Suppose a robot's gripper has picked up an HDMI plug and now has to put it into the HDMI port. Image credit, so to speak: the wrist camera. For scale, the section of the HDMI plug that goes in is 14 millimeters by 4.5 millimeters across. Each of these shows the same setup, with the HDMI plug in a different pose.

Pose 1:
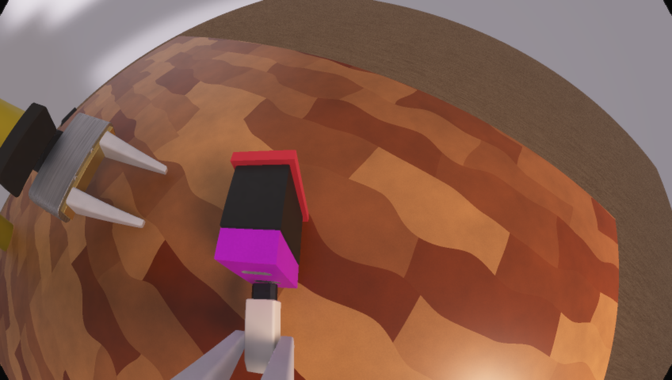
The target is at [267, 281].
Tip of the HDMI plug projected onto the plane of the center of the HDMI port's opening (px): [264, 280]
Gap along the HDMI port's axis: 2 mm

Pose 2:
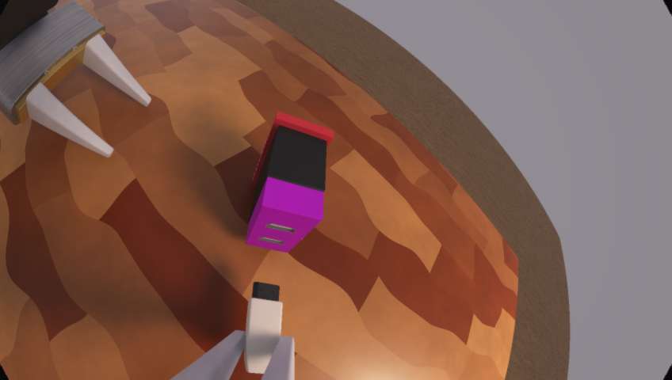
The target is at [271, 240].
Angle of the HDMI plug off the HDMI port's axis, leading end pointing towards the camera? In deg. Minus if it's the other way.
0.0
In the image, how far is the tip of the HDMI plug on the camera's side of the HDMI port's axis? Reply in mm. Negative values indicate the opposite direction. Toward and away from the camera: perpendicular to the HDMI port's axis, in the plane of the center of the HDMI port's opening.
0
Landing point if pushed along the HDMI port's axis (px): [271, 240]
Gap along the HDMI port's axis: 25 mm

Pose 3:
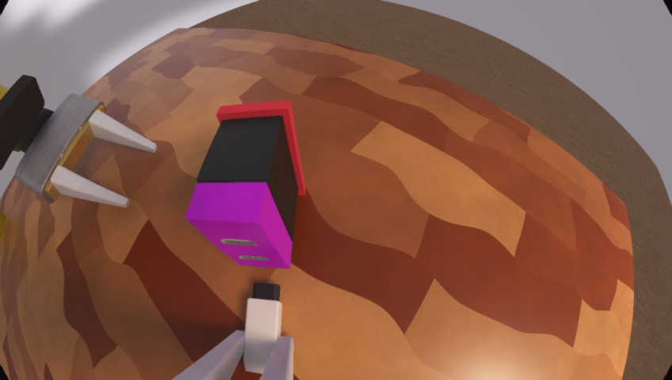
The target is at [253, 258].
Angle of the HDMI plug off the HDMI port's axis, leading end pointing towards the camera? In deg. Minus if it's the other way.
0.0
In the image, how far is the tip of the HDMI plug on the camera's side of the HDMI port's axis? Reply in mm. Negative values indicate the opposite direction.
-20
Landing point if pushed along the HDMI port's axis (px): [267, 270]
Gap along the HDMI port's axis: 8 mm

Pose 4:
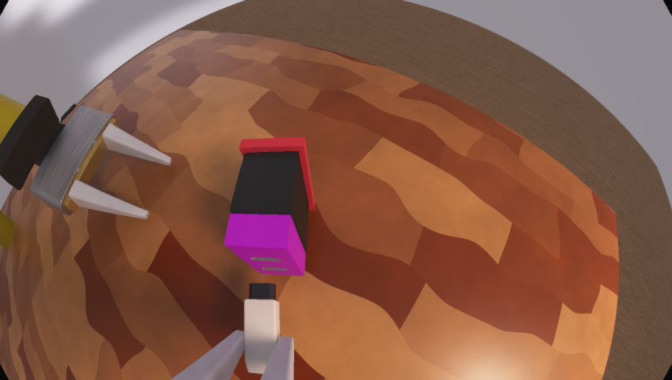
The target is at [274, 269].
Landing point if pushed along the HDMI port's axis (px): [263, 266]
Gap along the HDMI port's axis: 9 mm

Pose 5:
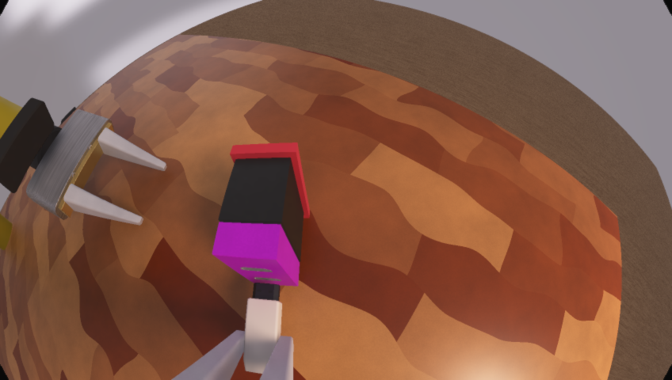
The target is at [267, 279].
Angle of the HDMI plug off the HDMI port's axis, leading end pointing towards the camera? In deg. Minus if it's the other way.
0.0
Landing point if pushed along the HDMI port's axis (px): [267, 279]
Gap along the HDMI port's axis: 3 mm

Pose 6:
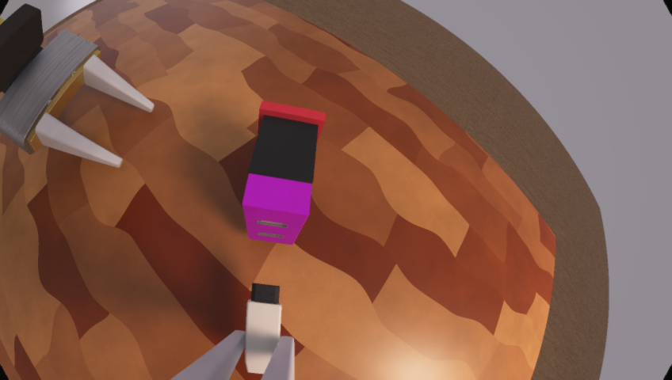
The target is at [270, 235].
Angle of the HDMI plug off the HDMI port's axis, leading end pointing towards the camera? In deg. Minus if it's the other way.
8.2
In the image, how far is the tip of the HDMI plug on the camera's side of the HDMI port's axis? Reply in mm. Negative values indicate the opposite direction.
6
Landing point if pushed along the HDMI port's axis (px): [271, 232]
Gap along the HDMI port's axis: 28 mm

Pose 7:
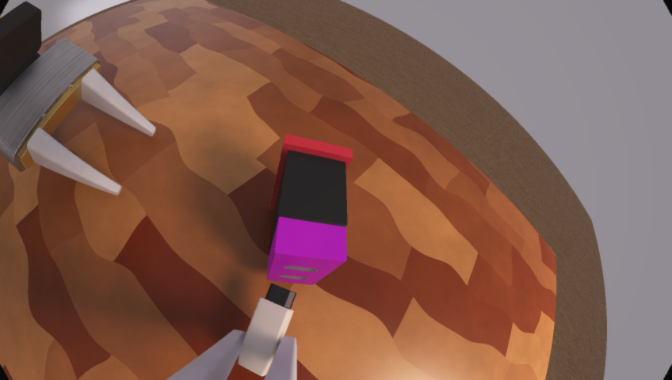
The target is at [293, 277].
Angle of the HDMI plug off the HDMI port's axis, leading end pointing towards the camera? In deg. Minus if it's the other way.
8.7
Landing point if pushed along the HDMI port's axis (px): [284, 276]
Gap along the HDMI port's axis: 6 mm

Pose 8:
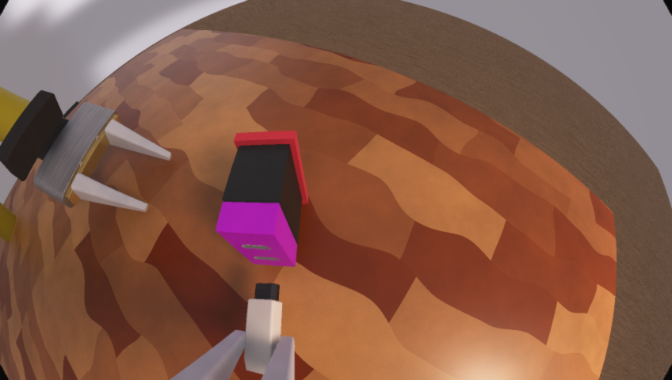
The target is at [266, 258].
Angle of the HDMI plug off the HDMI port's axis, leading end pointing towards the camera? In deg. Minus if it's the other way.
-1.4
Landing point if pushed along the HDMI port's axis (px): [269, 256]
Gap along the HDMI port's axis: 15 mm
